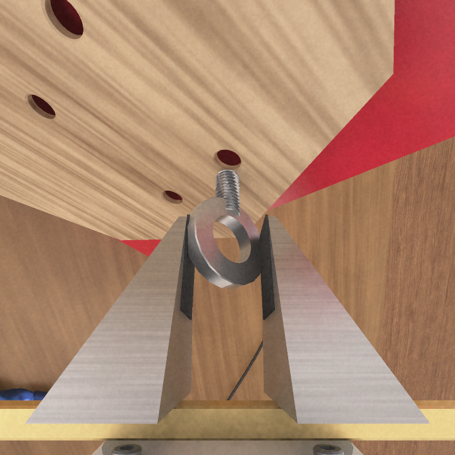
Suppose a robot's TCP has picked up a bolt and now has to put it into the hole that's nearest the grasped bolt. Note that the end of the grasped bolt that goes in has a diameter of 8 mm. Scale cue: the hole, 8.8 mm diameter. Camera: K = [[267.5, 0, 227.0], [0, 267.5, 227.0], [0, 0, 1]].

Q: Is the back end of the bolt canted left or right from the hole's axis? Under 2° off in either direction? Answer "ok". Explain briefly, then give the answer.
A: Leading end at [227, 176]
30 mm back along its center line: [227, 256]
If it were straight, that would be at [201, 253]
The difference has a component of 25.5 px right
At about 3.53 px/mm, that's 25.5 / 3.53 = 7.2 mm
Its back end leans asin(7.2 / 30) = 14° that way, so its leading end points left
So: right
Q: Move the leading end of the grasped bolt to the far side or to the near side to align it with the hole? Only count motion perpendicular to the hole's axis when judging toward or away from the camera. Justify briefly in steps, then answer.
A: Leading end at [227, 176], hole at [227, 161]
Gap along the axis ≈ 1.4 mm
Pushed straight in, it lands at [228, 173]
Its miss has a component of 11.3 px to the far side
Scale that way ≈ 2.07 px/mm
Offset = 11.3 / 2.07 = 5.5 mm
So: near side
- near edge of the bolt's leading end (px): [230, 168]
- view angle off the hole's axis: 46°
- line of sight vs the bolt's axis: 47°
